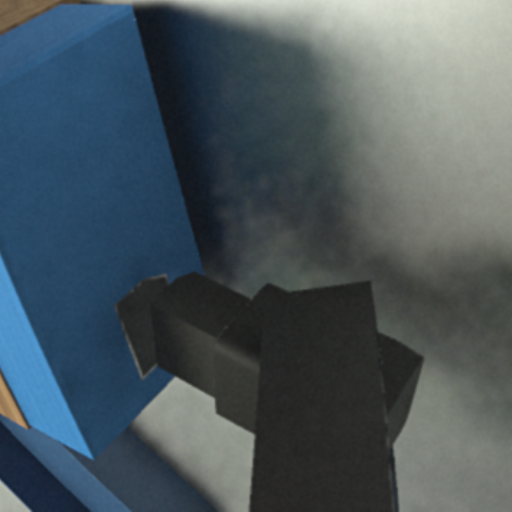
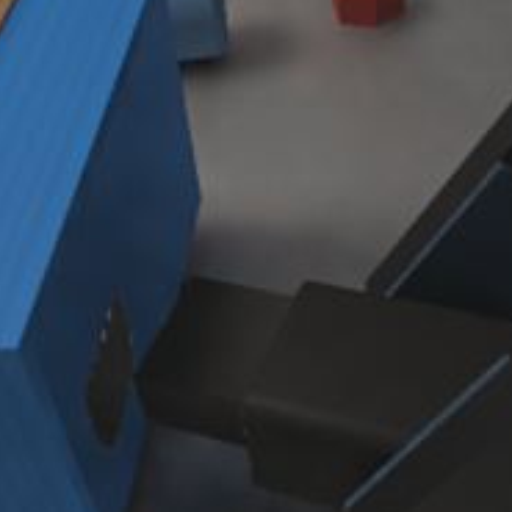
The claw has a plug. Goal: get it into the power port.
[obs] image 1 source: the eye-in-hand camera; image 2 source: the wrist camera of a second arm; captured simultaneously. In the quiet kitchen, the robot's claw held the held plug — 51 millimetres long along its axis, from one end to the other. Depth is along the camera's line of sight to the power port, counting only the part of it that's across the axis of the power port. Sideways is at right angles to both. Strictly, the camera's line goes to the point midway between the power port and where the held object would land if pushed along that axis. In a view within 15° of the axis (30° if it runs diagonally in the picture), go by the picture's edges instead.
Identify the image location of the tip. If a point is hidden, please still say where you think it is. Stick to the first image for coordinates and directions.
(174, 314)
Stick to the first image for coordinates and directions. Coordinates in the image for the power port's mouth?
(152, 321)
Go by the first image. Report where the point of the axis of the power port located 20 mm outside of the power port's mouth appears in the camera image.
(224, 346)
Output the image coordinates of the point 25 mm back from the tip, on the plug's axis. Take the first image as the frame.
(276, 366)
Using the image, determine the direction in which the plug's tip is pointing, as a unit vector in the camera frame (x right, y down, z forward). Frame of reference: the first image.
[-0.83, -0.30, 0.48]
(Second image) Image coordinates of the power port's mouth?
(113, 379)
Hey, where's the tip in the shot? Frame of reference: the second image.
(171, 357)
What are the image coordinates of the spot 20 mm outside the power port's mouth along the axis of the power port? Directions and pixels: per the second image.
(250, 383)
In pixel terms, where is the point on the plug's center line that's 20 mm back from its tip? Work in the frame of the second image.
(300, 388)
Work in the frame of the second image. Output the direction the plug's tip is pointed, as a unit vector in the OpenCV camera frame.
[-0.92, -0.24, 0.32]
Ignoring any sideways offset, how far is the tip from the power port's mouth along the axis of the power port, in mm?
8 mm
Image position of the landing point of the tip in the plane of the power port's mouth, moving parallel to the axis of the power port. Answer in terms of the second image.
(120, 356)
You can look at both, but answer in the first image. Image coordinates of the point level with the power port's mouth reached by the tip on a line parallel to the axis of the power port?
(147, 305)
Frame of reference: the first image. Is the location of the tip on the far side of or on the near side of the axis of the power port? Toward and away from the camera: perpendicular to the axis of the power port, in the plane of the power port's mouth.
near side
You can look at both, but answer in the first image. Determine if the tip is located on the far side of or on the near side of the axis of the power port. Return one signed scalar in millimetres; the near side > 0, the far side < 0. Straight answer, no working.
3
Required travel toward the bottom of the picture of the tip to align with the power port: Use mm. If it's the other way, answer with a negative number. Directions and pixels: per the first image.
3
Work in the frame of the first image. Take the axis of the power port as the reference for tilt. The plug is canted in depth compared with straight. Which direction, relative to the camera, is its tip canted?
Toward the camera
